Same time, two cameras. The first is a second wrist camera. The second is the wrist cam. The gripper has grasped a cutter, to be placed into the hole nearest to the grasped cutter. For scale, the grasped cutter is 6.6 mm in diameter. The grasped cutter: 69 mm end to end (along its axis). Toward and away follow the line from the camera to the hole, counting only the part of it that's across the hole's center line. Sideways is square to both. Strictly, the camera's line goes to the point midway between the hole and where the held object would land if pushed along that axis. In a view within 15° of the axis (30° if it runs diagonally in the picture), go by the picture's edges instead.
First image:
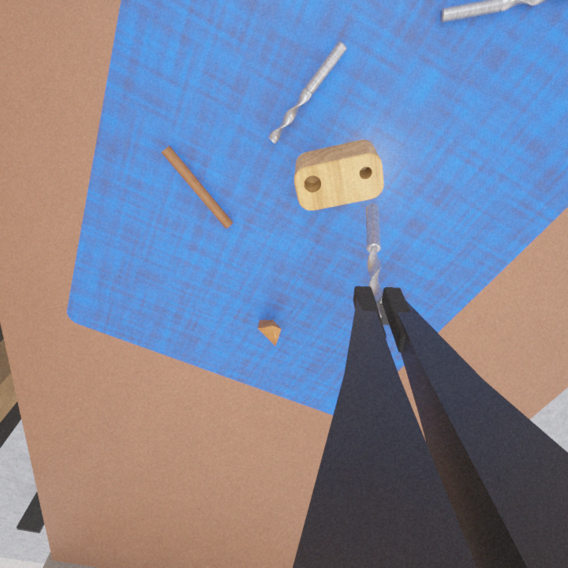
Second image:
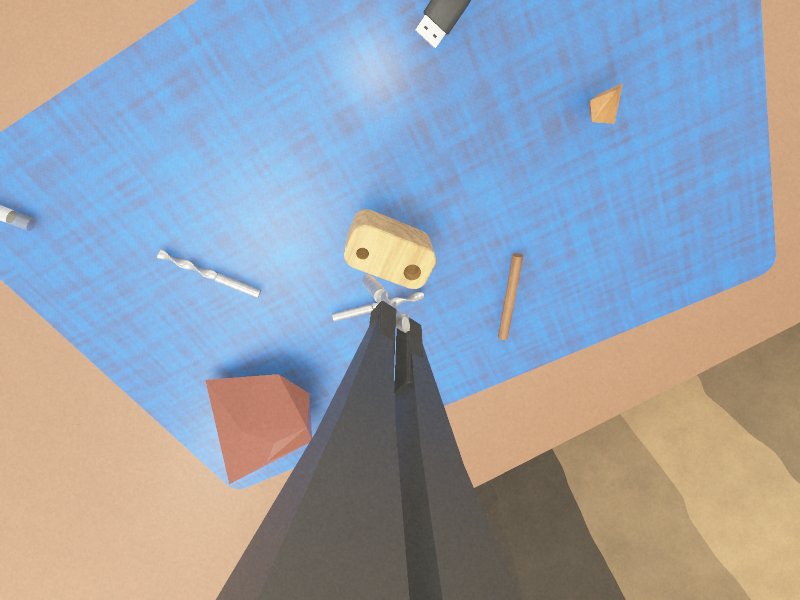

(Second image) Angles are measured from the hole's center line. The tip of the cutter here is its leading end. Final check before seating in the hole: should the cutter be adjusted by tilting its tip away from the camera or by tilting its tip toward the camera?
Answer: It should be adjusted by tilting its tip 12° toward the camera.
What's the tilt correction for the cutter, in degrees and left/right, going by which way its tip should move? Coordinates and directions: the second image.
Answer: 12° right
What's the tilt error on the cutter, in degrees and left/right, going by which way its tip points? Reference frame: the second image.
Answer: 12° left
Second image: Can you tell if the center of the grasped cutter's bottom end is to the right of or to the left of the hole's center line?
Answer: right
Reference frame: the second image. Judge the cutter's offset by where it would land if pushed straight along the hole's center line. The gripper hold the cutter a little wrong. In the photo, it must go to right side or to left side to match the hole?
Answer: Left side
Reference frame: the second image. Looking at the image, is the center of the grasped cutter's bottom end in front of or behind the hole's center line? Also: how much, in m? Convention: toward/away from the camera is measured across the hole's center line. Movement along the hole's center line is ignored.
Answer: in front, 0.0030 m
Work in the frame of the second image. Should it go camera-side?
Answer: No.
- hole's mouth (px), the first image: [365, 173]
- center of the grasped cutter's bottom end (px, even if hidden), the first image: [372, 207]
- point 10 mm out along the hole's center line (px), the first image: [367, 178]
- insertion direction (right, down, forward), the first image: [0.05, -0.59, 0.80]
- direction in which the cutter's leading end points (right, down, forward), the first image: [0.11, -0.80, 0.59]
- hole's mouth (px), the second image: [362, 253]
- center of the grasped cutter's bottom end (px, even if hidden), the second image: [367, 280]
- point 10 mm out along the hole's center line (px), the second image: [362, 260]
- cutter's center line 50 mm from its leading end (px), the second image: [392, 309]
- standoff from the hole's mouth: 0.0426 m
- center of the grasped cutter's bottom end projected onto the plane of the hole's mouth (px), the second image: [368, 249]
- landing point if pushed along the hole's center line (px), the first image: [362, 179]
